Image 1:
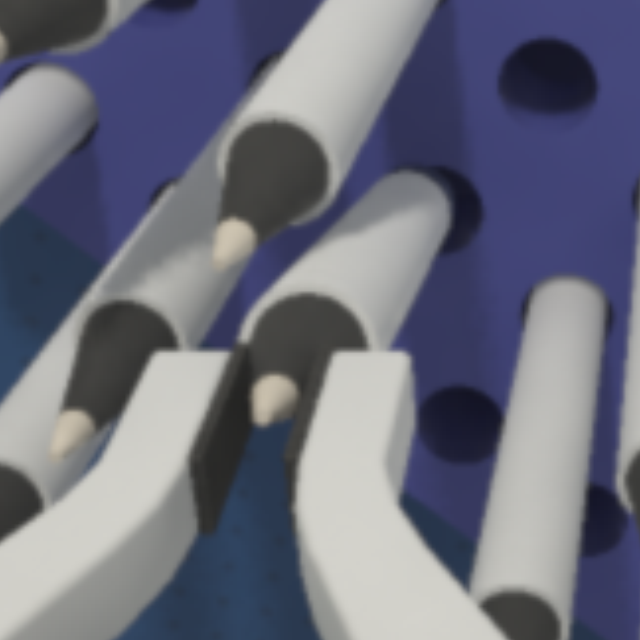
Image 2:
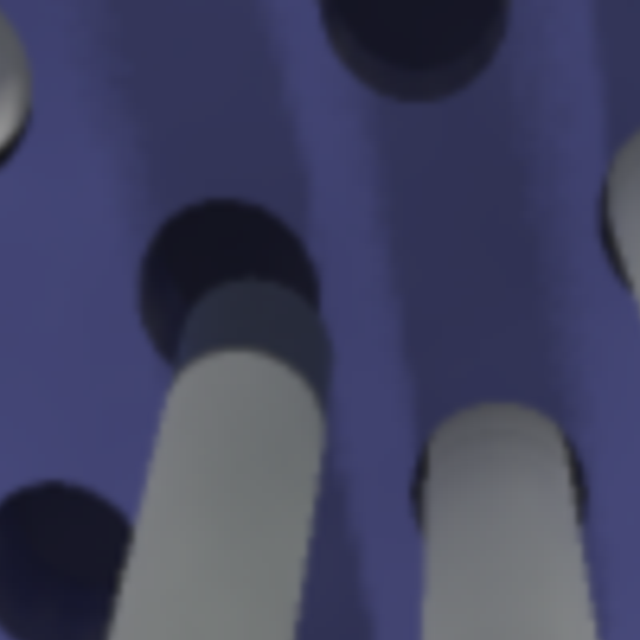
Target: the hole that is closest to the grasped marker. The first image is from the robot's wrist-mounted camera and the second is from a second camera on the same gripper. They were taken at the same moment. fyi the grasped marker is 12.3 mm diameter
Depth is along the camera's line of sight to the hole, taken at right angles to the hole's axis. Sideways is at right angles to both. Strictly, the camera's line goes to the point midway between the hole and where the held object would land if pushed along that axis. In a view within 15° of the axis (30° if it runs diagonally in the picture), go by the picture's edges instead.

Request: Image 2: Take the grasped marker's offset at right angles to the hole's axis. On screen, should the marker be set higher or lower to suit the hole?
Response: higher
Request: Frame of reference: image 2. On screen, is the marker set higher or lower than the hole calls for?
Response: lower
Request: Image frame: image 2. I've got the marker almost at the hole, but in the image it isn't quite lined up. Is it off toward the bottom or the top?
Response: bottom
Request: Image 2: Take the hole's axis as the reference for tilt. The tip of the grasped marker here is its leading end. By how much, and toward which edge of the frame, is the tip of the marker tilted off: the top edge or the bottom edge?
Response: 15° toward the top edge
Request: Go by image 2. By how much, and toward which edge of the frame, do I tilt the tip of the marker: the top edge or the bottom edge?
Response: 15° toward the bottom edge
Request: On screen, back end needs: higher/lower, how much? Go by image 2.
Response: Higher, 15°
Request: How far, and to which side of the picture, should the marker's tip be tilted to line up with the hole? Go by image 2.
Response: 3° to the left
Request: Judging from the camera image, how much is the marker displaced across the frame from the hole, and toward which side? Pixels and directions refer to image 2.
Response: 2.6 mm toward the right
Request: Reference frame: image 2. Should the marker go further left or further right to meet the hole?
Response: left
